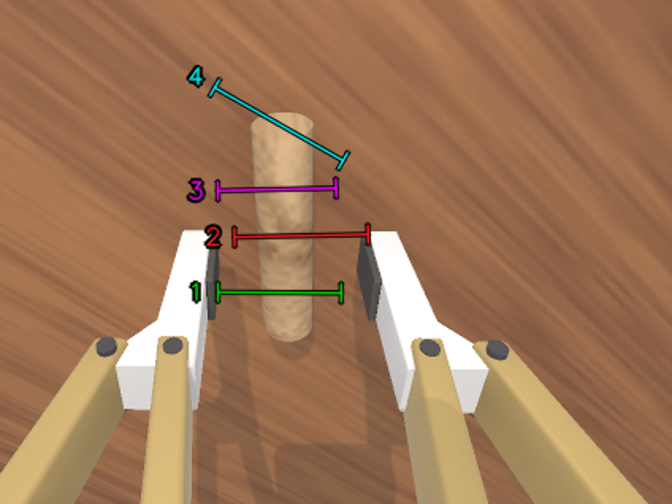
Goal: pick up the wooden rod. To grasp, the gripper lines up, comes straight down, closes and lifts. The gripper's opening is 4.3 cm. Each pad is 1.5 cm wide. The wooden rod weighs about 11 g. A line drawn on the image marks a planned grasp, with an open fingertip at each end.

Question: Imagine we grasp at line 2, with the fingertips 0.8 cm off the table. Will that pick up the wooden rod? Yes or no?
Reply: Yes
